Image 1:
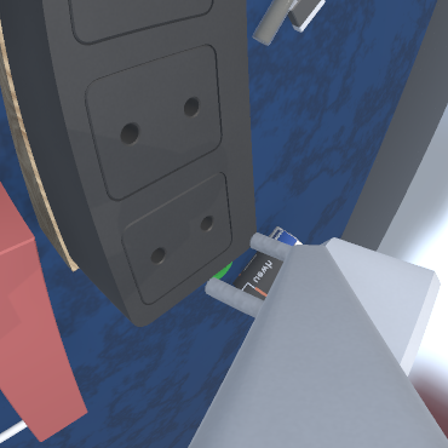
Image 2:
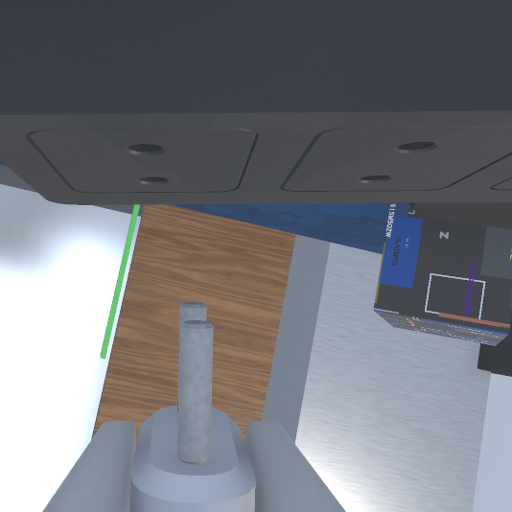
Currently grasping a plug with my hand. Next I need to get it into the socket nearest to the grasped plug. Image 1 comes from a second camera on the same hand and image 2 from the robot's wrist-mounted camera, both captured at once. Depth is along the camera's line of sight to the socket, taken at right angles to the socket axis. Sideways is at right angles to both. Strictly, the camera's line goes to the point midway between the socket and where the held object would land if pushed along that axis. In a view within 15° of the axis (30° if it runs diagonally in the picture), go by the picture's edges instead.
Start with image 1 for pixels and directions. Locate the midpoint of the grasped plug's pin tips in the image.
(232, 261)

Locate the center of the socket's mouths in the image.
(184, 239)

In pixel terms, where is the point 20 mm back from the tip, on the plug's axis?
(304, 292)

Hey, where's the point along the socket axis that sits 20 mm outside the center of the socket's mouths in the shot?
(232, 271)

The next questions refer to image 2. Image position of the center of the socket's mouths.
(149, 166)

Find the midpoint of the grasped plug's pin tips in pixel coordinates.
(194, 311)

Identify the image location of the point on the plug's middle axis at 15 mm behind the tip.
(192, 412)

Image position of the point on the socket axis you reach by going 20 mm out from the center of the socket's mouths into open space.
(148, 295)

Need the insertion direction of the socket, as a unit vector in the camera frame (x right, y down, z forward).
[0.00, -0.99, 0.15]

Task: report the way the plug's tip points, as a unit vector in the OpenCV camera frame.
[0.02, -1.00, -0.01]

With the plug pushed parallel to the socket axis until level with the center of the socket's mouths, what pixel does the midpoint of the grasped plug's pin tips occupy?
(193, 163)

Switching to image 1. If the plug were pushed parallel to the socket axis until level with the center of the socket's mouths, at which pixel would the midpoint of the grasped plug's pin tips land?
(175, 224)

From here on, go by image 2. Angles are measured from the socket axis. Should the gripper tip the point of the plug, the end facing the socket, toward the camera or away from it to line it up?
Away from it

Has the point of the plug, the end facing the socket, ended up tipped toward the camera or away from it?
Toward the camera

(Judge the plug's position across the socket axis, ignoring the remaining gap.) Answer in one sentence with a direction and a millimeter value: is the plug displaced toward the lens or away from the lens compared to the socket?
It is displaced 2 mm toward the lens.

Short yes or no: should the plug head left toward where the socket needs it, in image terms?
Yes

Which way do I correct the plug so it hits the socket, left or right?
left

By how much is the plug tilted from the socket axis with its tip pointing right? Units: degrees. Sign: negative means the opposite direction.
1

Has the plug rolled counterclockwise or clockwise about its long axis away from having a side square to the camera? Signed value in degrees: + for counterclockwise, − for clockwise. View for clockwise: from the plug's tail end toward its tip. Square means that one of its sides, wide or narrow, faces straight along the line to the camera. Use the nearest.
-2

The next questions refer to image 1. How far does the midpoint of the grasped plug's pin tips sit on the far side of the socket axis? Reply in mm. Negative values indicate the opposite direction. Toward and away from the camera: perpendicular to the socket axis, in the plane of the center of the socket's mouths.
-7
